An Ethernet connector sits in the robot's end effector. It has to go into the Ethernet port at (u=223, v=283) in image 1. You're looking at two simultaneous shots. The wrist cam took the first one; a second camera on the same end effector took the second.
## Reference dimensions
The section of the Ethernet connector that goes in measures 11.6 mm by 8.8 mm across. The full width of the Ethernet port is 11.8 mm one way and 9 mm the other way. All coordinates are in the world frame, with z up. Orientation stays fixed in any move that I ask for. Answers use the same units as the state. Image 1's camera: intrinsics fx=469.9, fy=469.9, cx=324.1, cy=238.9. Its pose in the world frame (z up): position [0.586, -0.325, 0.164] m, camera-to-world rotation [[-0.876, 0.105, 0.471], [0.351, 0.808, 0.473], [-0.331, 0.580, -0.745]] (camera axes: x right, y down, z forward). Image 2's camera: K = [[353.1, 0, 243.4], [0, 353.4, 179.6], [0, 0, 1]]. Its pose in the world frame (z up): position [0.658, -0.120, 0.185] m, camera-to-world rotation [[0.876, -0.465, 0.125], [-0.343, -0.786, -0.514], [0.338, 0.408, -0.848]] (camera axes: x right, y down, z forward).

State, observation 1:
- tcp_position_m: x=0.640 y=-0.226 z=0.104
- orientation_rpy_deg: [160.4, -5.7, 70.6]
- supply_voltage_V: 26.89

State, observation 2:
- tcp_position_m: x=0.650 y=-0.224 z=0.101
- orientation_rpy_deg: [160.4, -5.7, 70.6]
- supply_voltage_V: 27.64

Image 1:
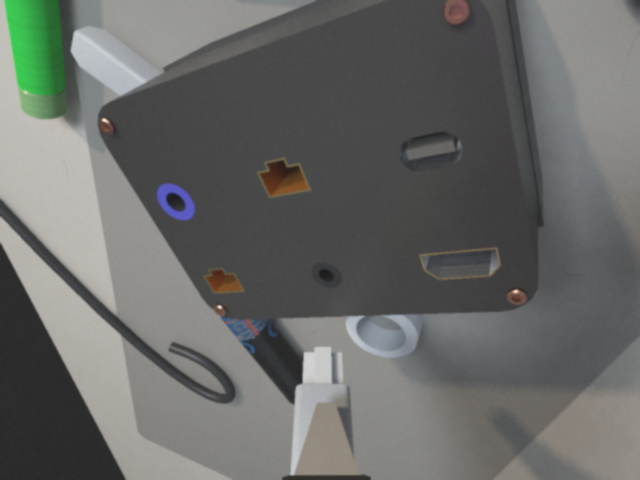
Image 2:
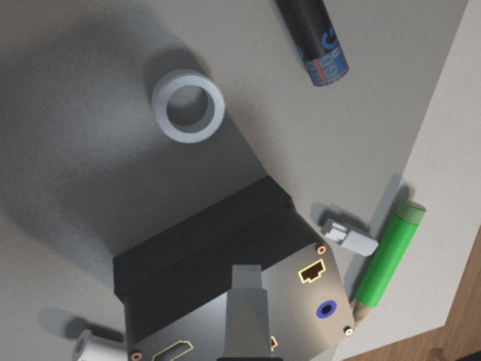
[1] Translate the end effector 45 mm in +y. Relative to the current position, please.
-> x=0.000 y=0.045 z=0.000
